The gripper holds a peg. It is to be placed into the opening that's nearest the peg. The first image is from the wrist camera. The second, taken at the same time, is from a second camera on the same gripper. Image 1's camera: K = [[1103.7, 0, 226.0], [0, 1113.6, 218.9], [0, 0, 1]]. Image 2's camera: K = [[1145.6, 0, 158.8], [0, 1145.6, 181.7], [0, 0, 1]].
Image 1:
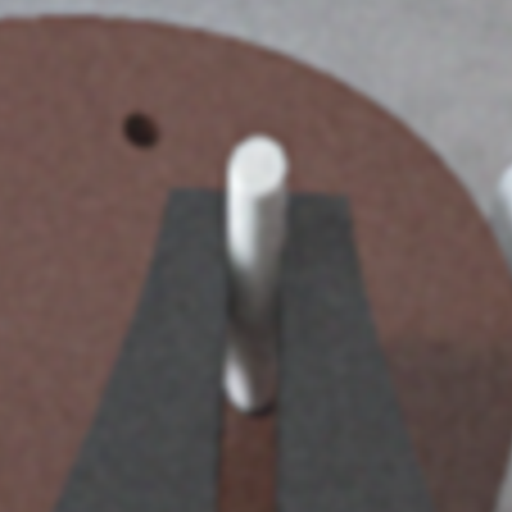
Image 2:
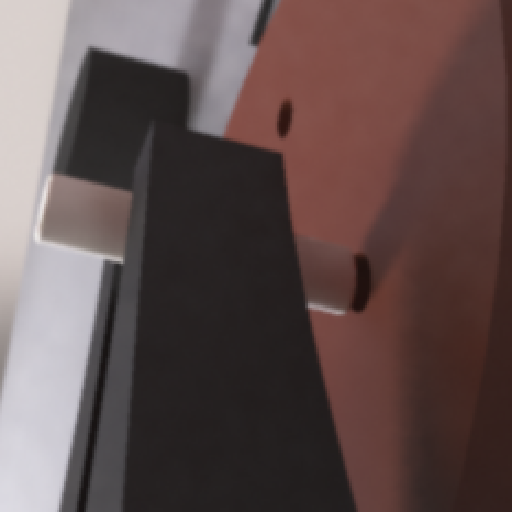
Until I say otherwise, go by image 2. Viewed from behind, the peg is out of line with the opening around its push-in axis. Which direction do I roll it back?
Counterclockwise

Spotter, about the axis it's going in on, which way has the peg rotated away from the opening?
Clockwise
